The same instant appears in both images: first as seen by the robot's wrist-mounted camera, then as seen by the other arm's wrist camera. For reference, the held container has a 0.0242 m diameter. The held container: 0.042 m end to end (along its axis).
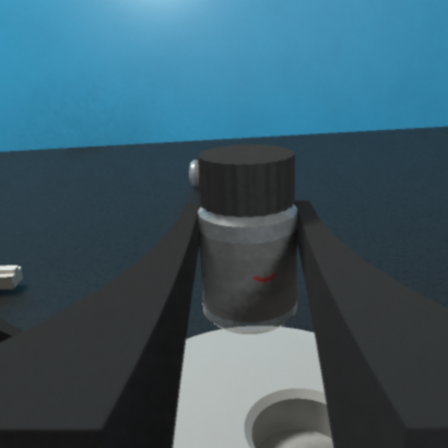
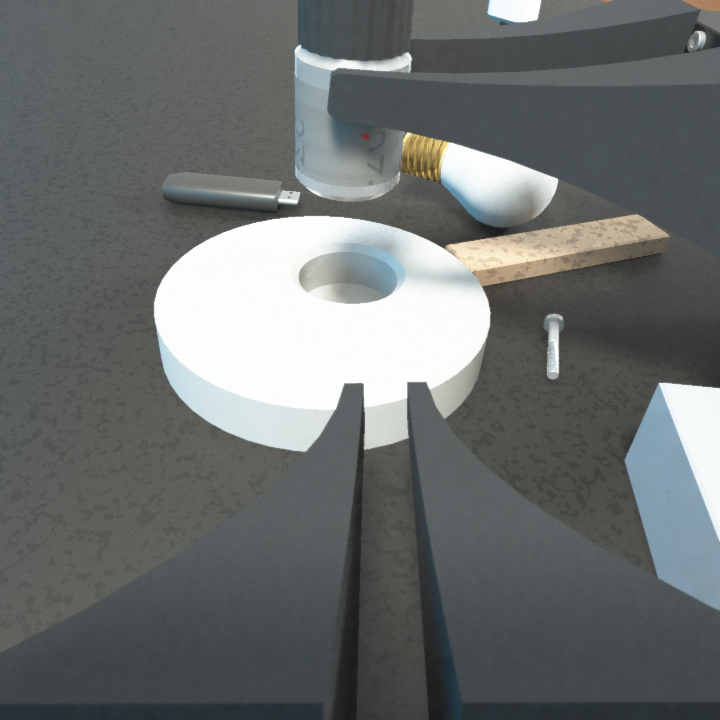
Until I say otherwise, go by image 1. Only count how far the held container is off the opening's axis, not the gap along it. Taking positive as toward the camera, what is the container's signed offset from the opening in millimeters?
-2 mm

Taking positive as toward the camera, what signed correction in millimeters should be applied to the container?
+2 mm

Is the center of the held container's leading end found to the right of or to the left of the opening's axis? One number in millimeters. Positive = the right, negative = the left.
-14

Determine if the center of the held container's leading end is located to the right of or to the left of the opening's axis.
left
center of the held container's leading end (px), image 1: x=249, y=312
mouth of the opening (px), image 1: x=303, y=427
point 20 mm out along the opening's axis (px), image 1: x=304, y=363
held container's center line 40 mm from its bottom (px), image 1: x=246, y=162
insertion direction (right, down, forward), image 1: [0.03, 0.96, 0.26]
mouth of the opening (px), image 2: x=348, y=271
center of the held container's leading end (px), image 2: x=347, y=181
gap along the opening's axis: 33 mm
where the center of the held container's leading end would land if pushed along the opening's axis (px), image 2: x=341, y=299
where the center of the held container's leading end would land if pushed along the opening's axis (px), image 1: x=252, y=419

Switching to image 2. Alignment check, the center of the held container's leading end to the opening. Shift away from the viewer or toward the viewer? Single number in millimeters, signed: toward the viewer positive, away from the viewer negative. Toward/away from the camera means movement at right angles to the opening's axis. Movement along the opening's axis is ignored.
-14

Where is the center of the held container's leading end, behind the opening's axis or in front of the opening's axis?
in front
